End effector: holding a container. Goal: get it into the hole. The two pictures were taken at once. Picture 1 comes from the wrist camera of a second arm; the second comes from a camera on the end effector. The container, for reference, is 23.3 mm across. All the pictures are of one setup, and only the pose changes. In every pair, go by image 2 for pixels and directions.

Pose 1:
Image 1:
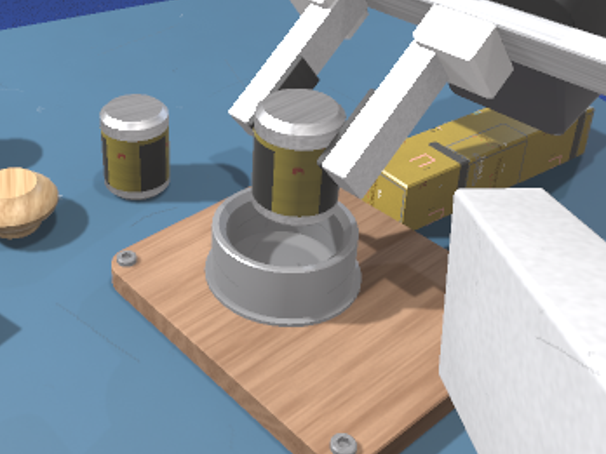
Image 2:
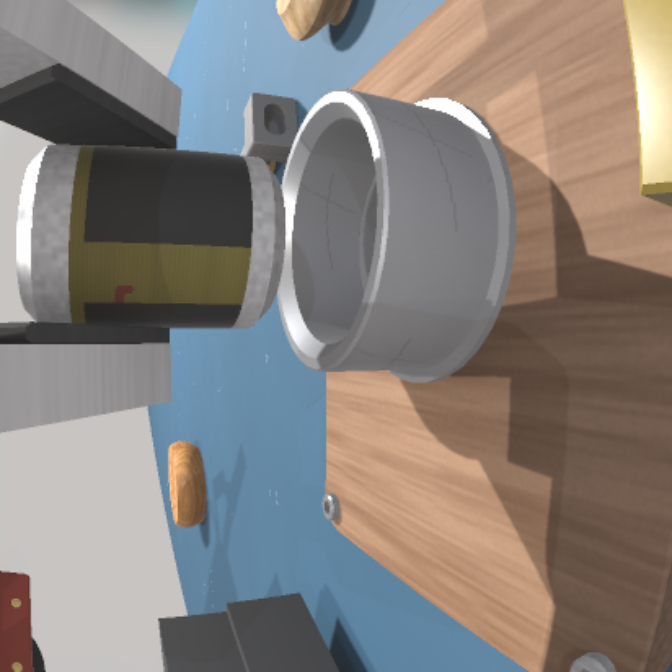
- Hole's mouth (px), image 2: (315, 228)
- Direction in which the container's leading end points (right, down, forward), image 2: [0.93, 0.00, 0.37]
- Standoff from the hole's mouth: 7.8 mm

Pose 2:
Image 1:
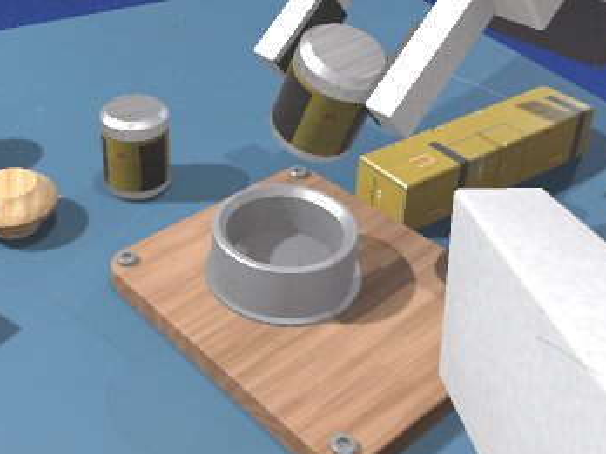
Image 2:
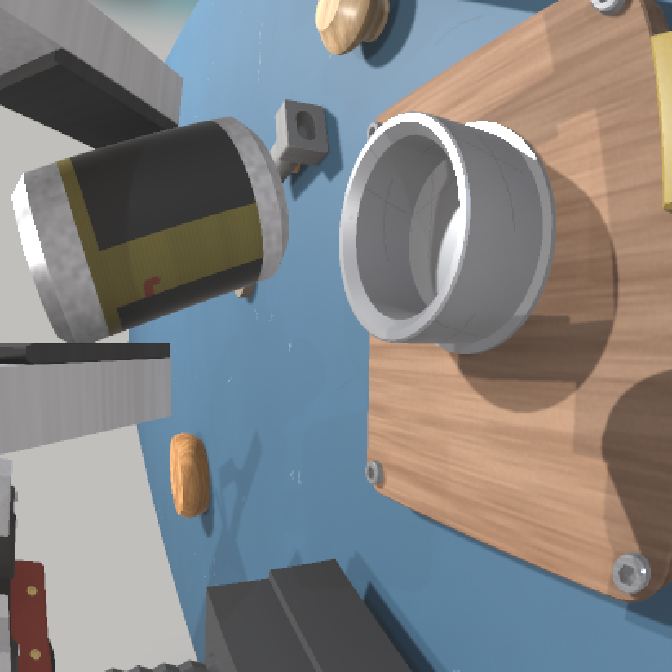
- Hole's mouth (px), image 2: (391, 225)
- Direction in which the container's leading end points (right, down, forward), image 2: [0.86, -0.35, 0.37]
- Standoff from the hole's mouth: 26.8 mm

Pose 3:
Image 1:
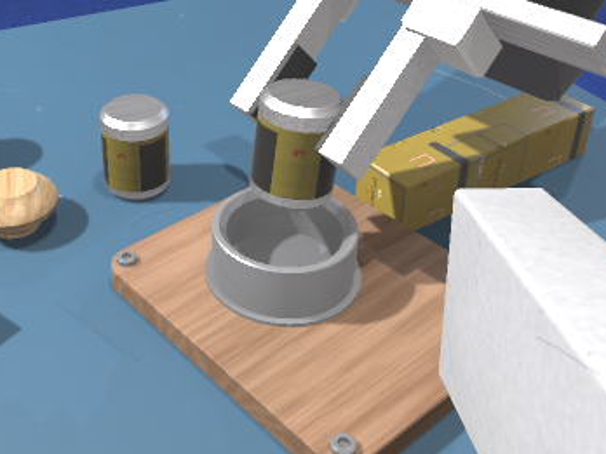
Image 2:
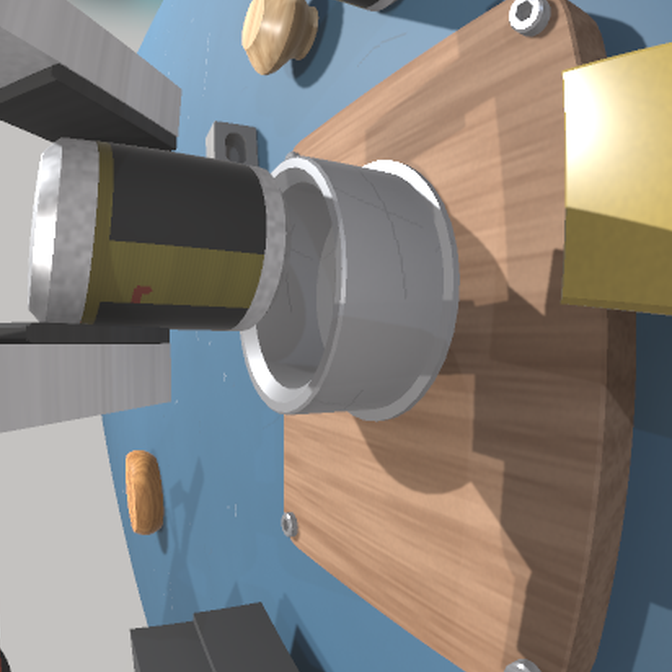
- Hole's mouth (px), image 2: (278, 284)
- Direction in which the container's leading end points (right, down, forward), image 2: [0.84, 0.01, 0.55]
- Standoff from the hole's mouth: 5.9 mm

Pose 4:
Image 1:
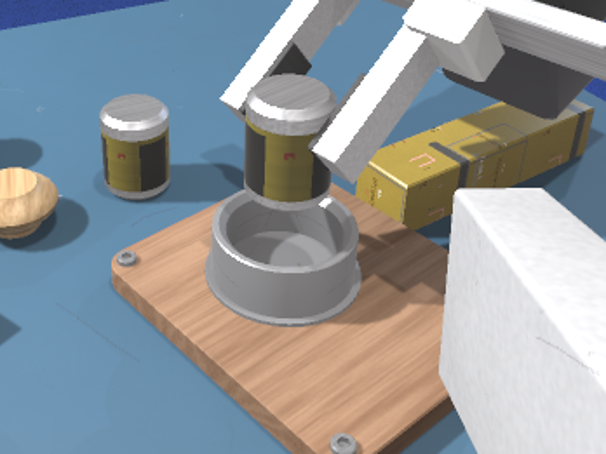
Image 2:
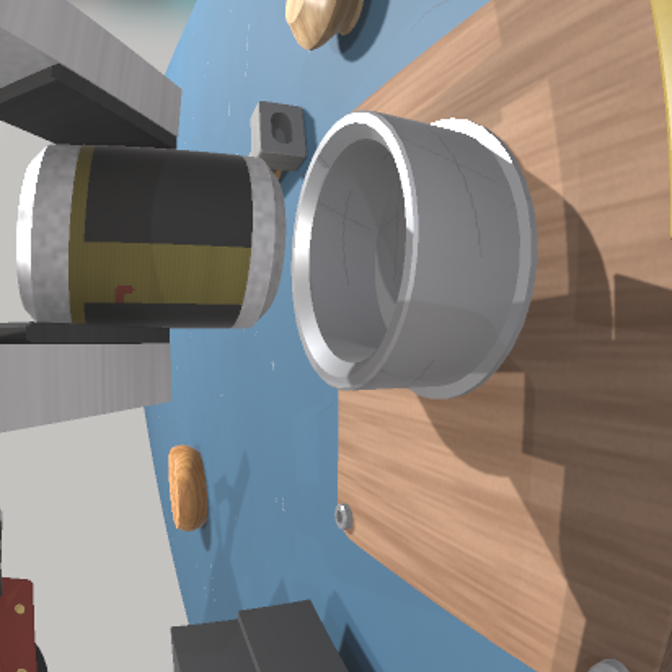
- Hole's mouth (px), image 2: (337, 248)
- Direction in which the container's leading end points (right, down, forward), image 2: [0.93, 0.00, 0.37]
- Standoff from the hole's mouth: 11.2 mm

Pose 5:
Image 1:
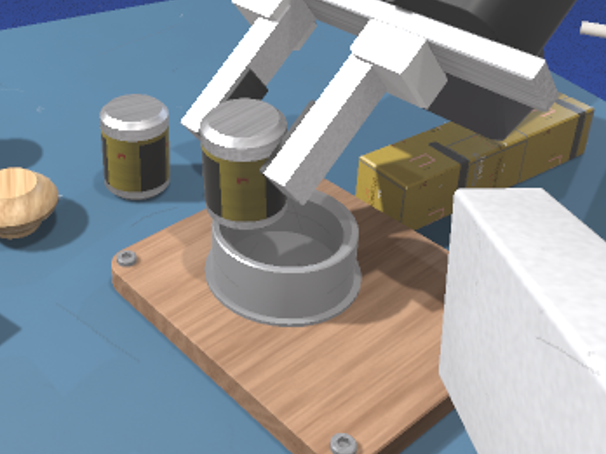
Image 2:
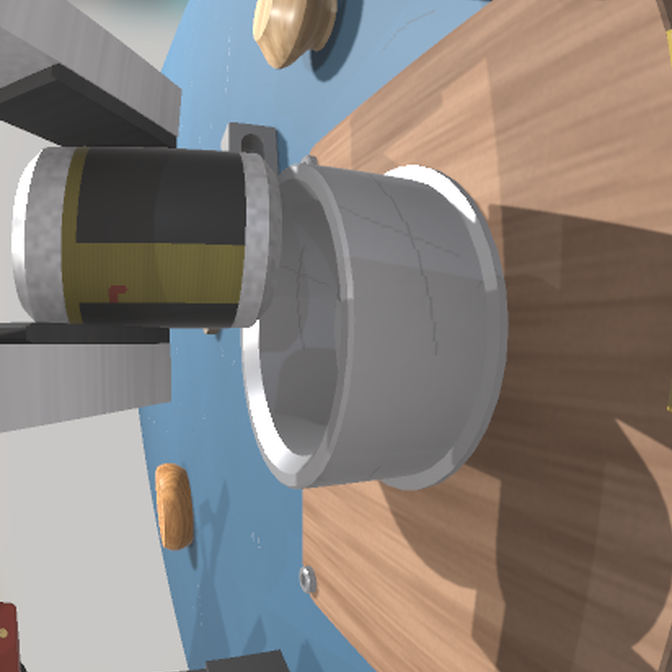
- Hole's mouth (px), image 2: (278, 325)
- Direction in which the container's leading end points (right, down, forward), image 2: [0.95, 0.00, 0.31]
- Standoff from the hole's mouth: 0.8 mm

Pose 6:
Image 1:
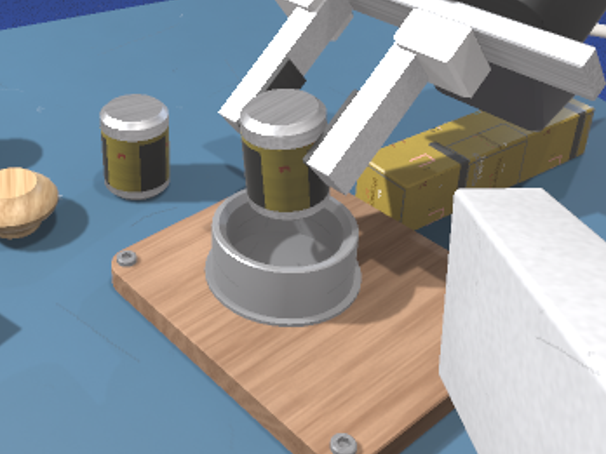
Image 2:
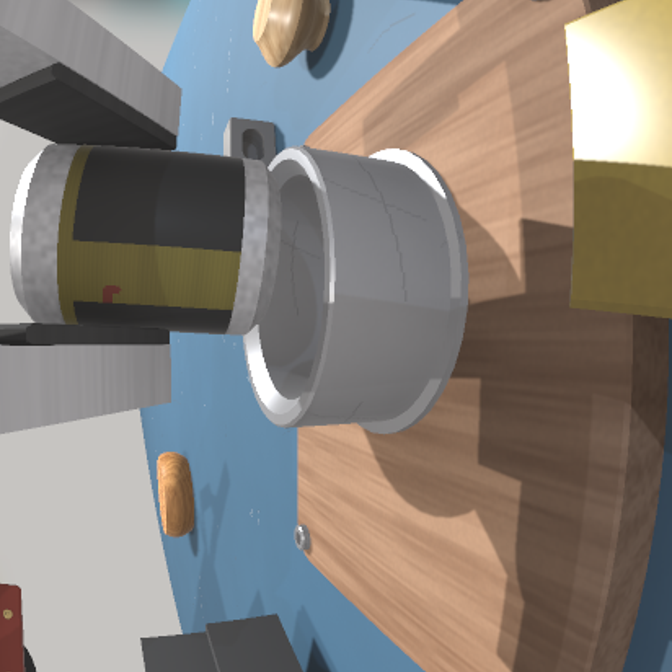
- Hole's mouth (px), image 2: (274, 286)
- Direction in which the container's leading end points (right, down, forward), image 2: [0.96, 0.05, 0.29]
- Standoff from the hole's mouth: 3.3 mm
